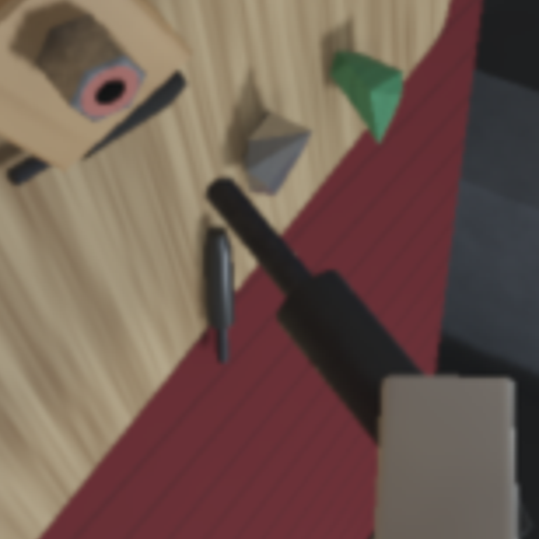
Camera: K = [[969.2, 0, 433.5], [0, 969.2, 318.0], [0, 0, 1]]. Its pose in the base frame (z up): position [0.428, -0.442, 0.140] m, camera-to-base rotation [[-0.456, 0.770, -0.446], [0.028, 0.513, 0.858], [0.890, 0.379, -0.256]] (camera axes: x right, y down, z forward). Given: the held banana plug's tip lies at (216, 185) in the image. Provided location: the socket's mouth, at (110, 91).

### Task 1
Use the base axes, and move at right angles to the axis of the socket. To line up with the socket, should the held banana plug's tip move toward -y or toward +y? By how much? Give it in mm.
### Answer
0 mm
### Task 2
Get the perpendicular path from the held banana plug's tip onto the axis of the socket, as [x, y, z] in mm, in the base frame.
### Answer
[2.5, -0.1, -1.1]
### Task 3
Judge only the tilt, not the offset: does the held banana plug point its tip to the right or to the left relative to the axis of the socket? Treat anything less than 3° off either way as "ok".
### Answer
ok
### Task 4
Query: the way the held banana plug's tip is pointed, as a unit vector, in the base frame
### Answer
[-0.39, -0.16, -0.90]
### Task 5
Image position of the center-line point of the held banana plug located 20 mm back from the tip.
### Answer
(319, 310)
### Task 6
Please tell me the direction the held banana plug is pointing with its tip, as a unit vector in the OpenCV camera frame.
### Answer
[-0.63, -0.73, 0.27]
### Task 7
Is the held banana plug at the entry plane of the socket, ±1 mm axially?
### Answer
no
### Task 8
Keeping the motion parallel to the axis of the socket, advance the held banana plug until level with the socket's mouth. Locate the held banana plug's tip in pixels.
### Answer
(130, 81)
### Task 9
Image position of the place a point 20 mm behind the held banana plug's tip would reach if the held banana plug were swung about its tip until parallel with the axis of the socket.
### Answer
(319, 309)
